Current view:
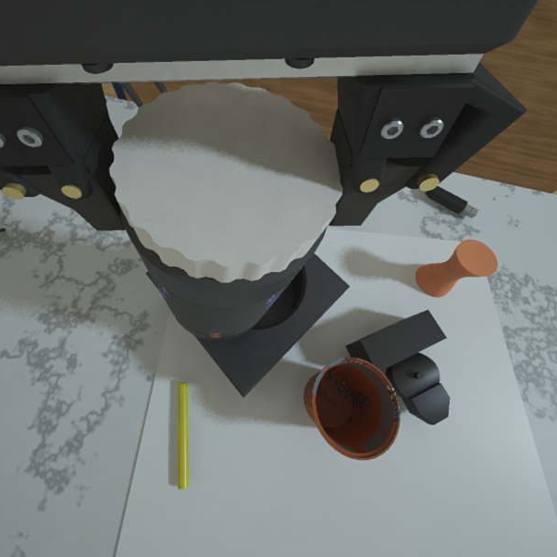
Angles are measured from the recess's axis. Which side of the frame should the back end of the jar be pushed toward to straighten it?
Left
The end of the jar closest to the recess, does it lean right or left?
It leans left.
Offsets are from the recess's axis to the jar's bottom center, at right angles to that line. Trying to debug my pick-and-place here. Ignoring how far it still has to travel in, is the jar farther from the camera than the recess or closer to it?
Closer
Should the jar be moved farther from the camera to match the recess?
Yes
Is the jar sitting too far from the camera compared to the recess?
No
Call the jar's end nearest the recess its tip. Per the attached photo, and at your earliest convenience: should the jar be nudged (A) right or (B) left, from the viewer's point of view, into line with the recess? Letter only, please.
A
